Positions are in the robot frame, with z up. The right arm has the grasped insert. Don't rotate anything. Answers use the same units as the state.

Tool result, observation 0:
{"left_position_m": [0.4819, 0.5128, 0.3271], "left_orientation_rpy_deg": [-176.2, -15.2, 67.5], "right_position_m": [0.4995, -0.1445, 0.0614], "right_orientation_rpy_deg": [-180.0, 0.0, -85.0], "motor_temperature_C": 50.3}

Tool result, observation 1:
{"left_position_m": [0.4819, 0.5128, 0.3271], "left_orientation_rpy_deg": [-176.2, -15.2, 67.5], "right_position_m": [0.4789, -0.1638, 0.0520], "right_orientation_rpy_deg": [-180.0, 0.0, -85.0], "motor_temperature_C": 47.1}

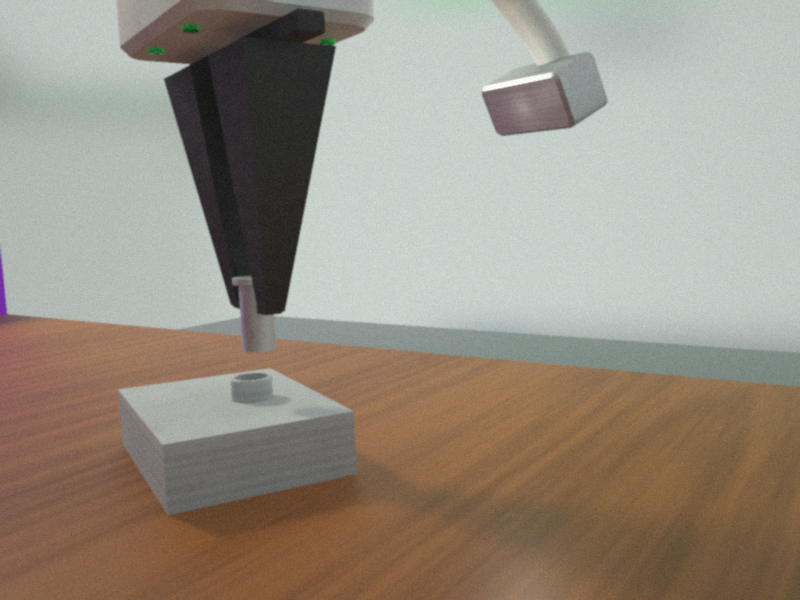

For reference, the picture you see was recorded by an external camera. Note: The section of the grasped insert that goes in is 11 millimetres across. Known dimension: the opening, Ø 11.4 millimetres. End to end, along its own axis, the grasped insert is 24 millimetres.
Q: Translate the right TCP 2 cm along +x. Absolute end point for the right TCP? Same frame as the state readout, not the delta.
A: [0.4989, -0.1638, 0.0520]
